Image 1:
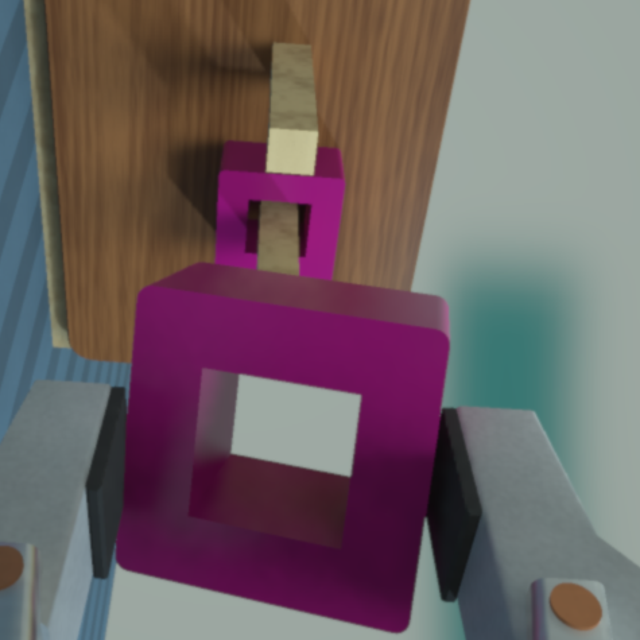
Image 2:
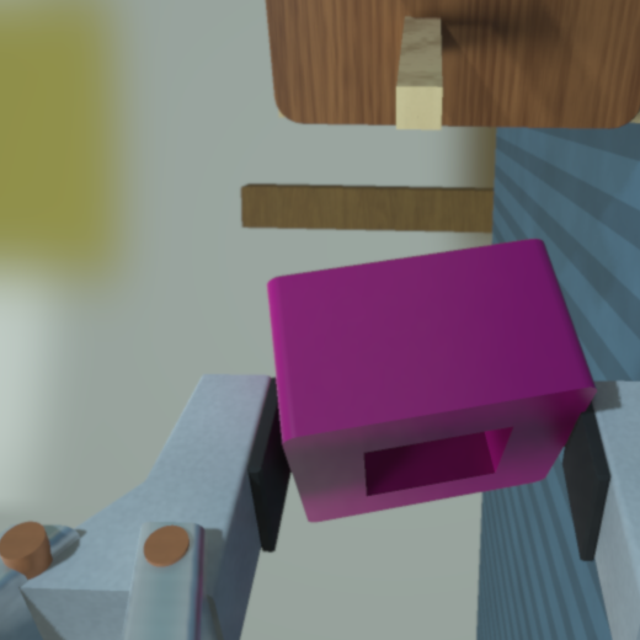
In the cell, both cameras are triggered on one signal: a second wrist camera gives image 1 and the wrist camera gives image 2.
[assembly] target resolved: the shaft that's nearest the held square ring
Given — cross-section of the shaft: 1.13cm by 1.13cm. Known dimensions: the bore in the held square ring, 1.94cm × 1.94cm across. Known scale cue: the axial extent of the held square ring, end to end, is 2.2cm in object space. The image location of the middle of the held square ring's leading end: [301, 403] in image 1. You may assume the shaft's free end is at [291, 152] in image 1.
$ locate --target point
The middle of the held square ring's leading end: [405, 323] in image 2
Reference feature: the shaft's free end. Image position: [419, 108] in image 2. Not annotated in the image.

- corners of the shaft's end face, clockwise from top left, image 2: [396, 86], [442, 87], [441, 129], [396, 129]
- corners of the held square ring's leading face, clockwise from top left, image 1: [190, 259], [450, 296], [413, 549], [168, 498]
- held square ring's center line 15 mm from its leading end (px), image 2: [424, 416]
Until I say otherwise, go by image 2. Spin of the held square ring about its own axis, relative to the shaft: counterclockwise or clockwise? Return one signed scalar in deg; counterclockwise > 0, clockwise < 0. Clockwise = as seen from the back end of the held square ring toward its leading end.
1
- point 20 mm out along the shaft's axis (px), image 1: [292, 191]
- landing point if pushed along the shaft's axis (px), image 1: [295, 151]
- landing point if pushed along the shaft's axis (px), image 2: [416, 109]
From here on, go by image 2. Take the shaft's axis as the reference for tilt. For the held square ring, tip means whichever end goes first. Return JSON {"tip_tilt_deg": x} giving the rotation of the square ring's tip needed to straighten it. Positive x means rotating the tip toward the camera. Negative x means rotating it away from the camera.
{"tip_tilt_deg": -24}
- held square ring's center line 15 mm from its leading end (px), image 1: [282, 438]
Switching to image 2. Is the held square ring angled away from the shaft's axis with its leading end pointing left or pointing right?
left
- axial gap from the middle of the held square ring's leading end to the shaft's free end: 87 mm
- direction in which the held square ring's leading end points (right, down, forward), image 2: [-0.18, -0.82, 0.55]
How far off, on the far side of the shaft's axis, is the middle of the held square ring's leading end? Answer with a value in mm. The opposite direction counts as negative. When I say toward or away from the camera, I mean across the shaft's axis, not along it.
0
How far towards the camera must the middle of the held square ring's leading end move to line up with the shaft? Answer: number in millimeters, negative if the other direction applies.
0
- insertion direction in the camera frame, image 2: [0.04, -0.53, 0.85]
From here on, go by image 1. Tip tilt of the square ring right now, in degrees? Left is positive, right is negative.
-10°
